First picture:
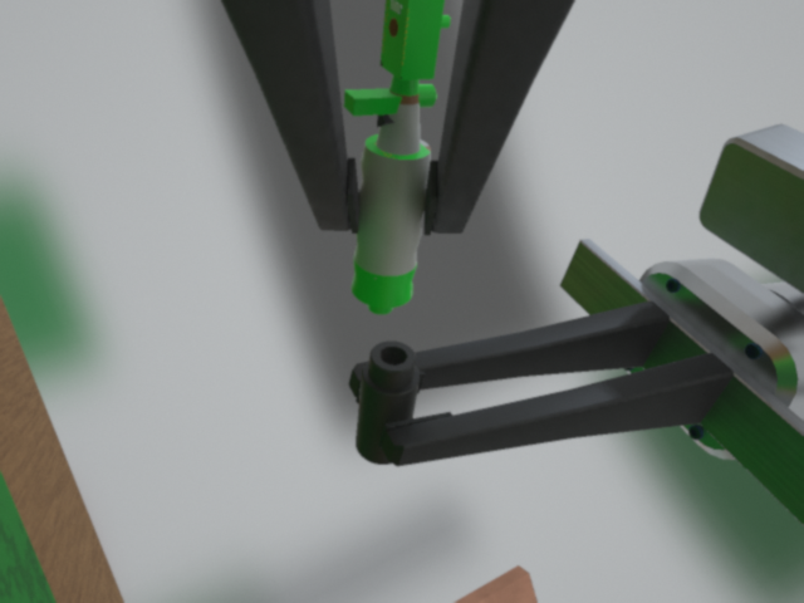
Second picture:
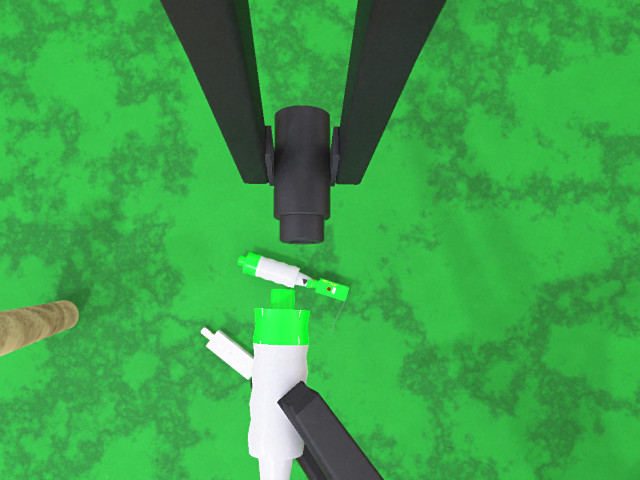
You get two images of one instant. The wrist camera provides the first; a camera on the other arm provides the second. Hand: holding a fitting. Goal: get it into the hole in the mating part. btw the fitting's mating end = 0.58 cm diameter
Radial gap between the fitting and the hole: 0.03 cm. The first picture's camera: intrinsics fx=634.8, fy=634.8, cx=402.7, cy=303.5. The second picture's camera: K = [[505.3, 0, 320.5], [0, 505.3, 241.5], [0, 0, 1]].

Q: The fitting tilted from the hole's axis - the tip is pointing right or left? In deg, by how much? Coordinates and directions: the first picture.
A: 0.2 degrees left

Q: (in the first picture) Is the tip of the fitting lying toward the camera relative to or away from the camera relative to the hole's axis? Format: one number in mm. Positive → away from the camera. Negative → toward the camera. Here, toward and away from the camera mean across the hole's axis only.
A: 2.7

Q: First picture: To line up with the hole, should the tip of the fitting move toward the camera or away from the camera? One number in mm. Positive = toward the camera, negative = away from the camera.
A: 2.7
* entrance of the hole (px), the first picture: (393, 355)
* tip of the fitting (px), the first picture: (380, 307)
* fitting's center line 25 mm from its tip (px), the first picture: (391, 208)
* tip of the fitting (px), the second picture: (283, 289)
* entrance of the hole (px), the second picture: (301, 242)
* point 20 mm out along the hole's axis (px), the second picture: (301, 325)
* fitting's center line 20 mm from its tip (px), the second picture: (279, 373)
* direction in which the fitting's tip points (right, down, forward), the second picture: [0.03, -0.99, 0.14]
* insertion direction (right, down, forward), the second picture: [0.00, -0.99, 0.12]
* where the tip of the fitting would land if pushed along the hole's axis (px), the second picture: (283, 243)
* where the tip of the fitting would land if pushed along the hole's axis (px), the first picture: (375, 345)

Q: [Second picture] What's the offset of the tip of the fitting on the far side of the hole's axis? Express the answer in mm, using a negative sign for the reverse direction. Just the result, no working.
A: 2.6

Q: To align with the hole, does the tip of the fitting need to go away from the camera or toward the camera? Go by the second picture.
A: toward
